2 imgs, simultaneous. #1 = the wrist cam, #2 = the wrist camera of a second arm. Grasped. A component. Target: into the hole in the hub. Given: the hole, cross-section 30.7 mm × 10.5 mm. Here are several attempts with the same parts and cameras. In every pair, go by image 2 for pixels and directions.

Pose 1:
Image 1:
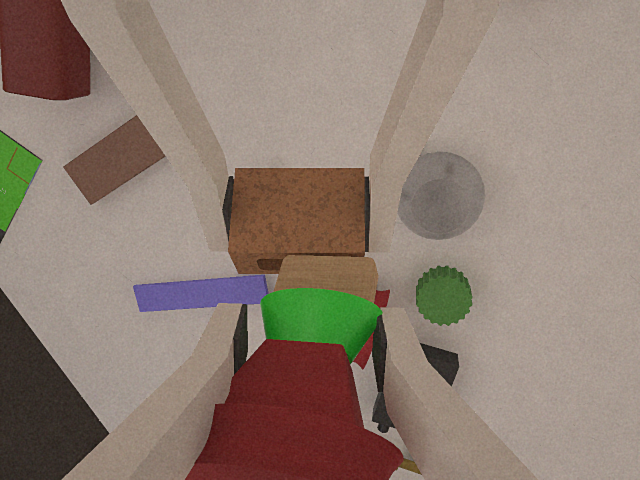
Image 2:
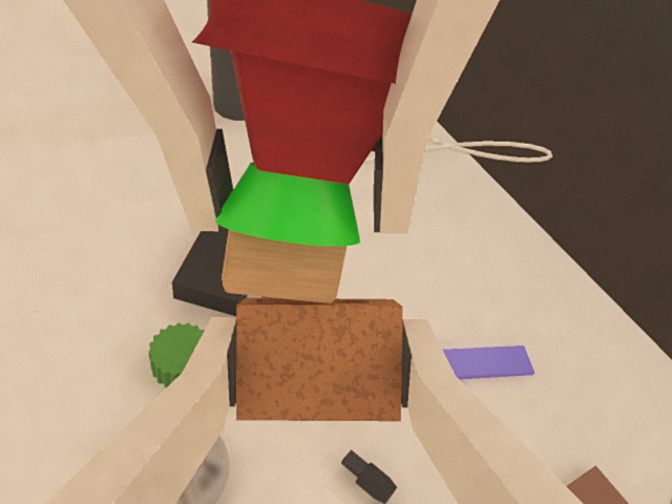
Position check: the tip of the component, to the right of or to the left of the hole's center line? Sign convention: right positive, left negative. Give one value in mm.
-9.1
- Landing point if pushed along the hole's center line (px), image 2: (278, 303)

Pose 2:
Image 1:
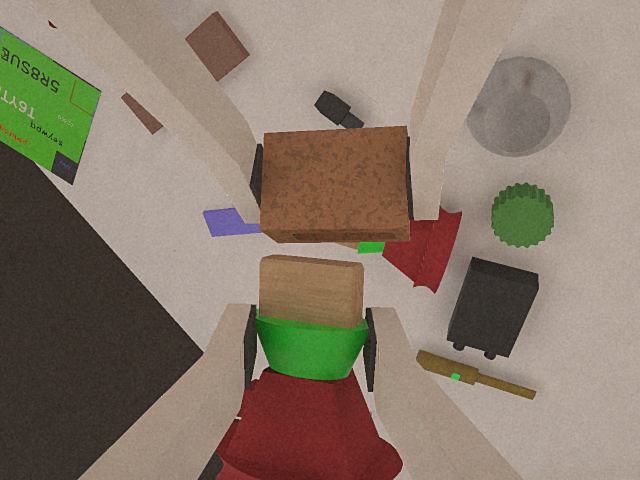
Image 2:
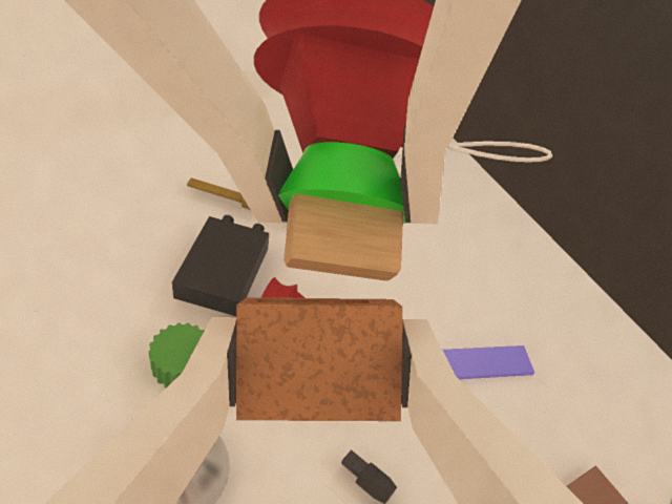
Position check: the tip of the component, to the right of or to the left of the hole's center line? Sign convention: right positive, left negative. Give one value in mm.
7.5
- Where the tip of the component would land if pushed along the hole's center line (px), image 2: (341, 305)

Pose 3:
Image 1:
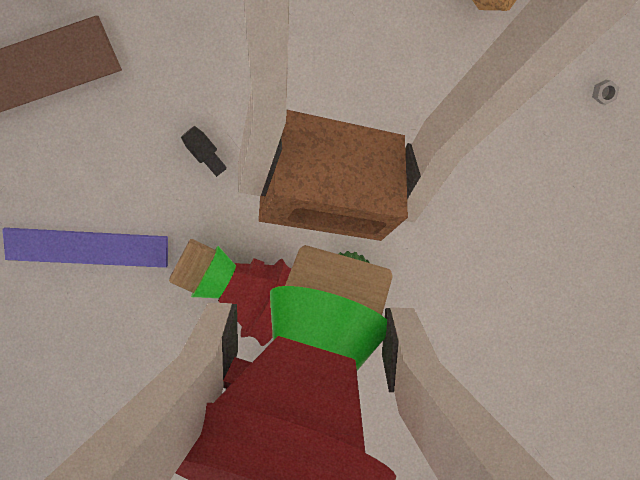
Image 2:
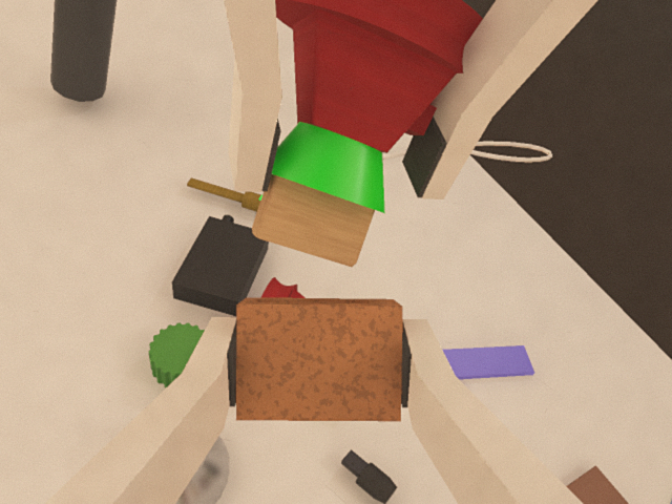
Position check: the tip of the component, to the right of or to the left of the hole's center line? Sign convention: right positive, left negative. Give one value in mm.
-2.8
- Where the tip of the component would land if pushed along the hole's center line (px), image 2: (302, 301)

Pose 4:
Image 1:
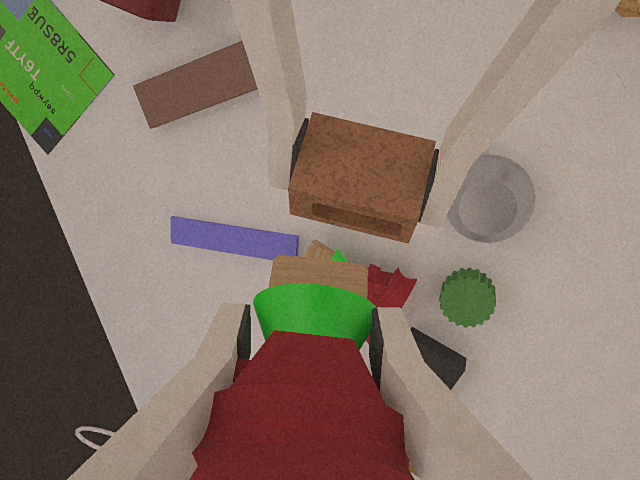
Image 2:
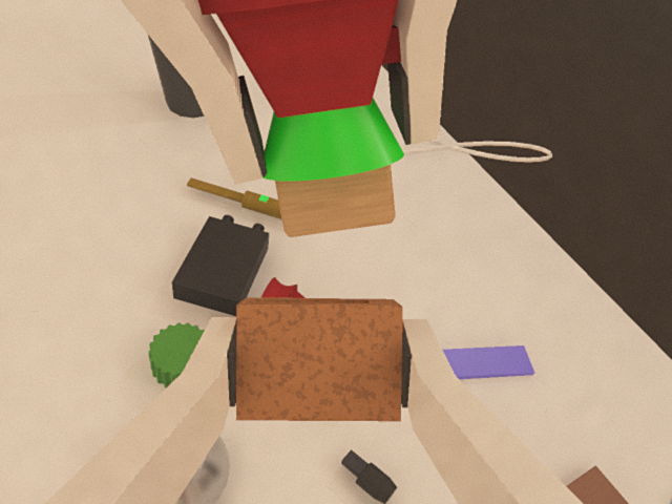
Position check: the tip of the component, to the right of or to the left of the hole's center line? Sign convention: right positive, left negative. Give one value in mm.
7.0
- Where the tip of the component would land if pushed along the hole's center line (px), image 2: (338, 302)

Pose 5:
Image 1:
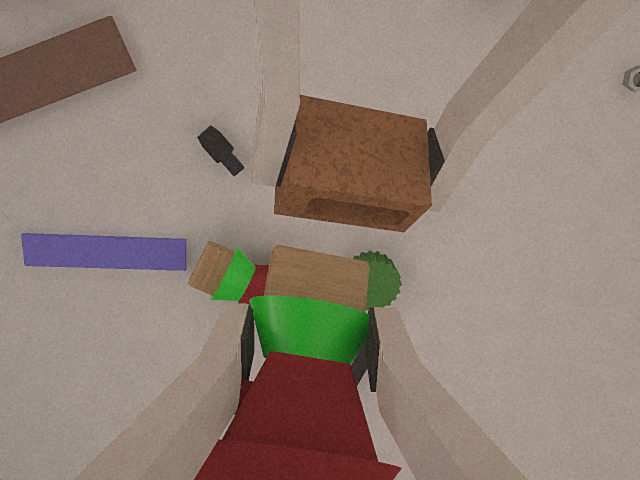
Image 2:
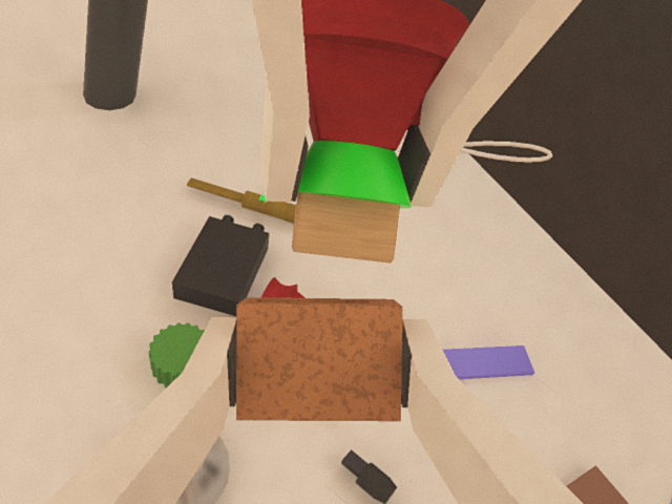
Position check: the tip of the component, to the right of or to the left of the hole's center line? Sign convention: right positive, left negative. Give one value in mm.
8.0
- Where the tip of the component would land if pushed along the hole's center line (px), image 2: (341, 298)

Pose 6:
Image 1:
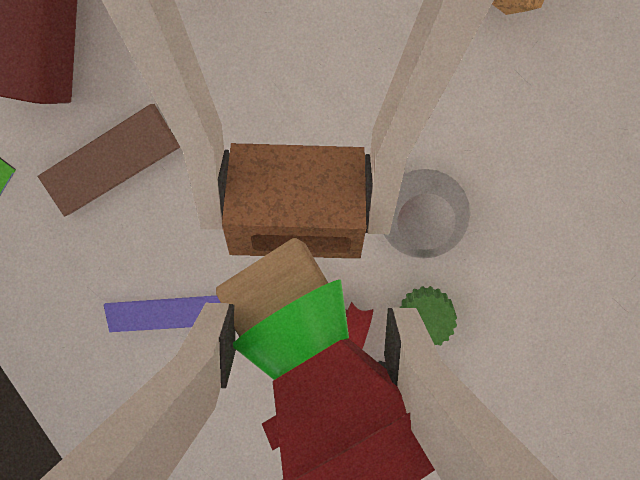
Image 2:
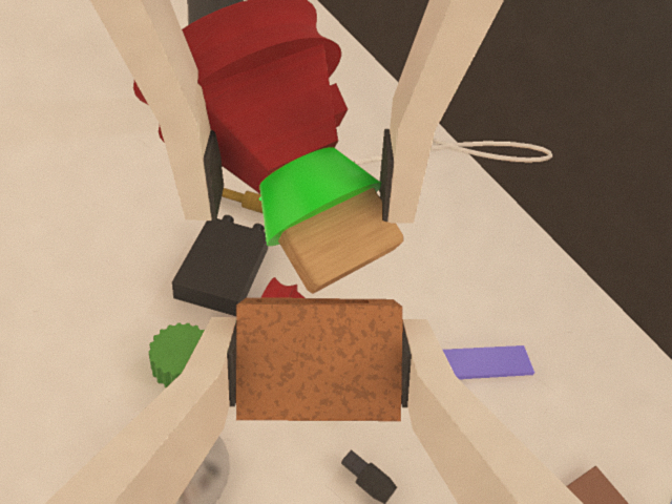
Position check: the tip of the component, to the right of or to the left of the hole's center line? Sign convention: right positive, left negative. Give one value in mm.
12.3
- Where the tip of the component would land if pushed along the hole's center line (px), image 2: (358, 303)
